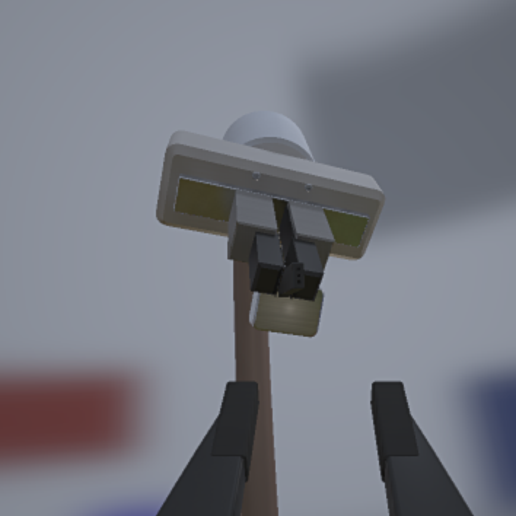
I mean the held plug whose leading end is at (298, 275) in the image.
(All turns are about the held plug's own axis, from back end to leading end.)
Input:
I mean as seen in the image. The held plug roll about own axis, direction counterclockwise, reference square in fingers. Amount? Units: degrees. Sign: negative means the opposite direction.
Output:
9
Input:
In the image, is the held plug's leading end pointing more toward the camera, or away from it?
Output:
Toward
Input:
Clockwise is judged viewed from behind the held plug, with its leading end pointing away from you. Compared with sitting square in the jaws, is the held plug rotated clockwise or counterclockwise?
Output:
Clockwise
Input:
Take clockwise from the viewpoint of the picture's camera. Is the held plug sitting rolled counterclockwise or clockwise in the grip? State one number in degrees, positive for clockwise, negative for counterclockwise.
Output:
-9
